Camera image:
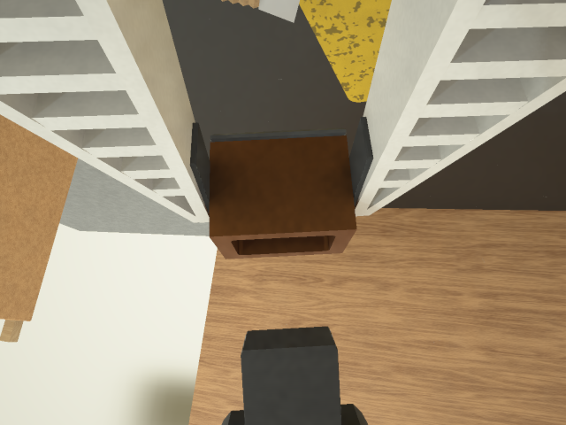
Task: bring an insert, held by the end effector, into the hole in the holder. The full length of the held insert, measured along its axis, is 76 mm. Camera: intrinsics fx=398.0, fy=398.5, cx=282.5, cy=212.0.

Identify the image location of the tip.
(288, 337)

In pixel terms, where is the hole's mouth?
(283, 246)

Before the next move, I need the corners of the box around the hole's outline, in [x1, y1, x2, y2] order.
[230, 235, 336, 255]

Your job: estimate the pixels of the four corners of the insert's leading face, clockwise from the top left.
(247, 330), (328, 326), (335, 345), (242, 350)

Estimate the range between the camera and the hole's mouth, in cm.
9.9 cm

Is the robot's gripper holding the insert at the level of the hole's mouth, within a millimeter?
No

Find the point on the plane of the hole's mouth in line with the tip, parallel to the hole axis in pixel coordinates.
(283, 249)

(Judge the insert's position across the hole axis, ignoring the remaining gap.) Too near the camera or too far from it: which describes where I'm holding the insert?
Too far from it.

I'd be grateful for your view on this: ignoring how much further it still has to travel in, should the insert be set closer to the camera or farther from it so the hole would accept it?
closer

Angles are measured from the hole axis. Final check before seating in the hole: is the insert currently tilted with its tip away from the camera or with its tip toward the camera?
It is tilted with its tip 20.2° toward the camera.

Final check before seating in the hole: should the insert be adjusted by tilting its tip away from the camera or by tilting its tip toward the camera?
It should be adjusted by tilting its tip 20.2° away from the camera.
